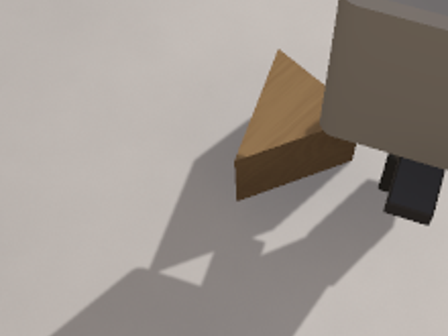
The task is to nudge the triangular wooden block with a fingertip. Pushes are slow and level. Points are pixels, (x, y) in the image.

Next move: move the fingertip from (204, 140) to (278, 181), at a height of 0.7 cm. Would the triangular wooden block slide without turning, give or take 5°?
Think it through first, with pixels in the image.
In the image, it goes mostly right.
The center of mass is at (290, 131). Projected to the push's height, it's at (289, 143).
The push's line passes below the center of mass.
Pushing right, below the center of mass, turns it counterclockwise.
Answer: No.
